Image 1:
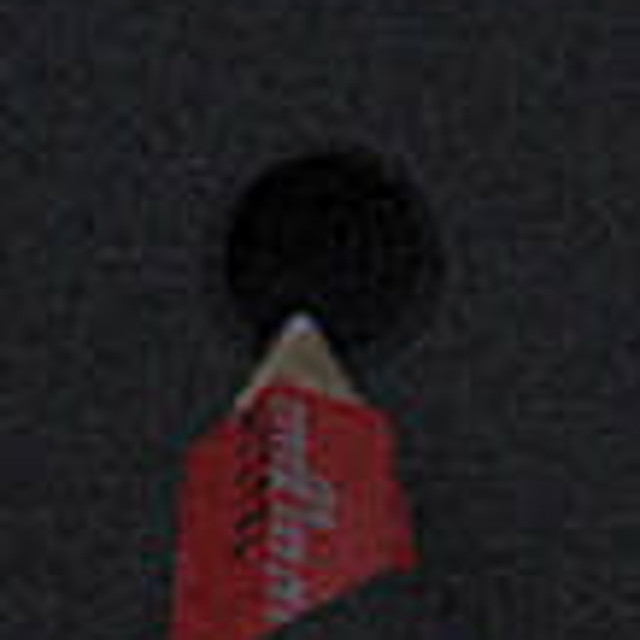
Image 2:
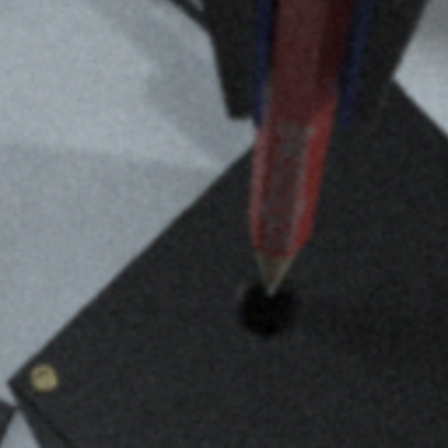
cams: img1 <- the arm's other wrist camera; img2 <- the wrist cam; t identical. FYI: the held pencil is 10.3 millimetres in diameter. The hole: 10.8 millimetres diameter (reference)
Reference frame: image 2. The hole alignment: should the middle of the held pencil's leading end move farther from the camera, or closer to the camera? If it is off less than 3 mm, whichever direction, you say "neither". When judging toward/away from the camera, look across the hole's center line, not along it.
neither

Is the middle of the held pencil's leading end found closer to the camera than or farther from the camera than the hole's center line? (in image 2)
closer

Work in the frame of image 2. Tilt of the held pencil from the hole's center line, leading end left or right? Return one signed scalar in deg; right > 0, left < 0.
-1

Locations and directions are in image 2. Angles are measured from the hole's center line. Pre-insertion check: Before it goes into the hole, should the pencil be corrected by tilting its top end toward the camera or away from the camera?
Its top end should be tilted 2° away from the camera.

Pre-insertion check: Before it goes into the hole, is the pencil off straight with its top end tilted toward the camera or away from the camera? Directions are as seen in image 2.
Its top end is tilted 2° toward the camera.
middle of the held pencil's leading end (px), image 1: x=301, y=325
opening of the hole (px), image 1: x=323, y=260
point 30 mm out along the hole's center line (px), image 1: x=339, y=448
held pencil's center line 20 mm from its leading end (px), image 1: x=299, y=471
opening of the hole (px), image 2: x=267, y=305
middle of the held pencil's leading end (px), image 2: x=269, y=291
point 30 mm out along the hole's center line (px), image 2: x=274, y=218
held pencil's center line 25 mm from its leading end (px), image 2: x=279, y=220
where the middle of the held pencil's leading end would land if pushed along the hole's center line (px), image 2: x=267, y=313
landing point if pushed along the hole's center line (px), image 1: x=298, y=276
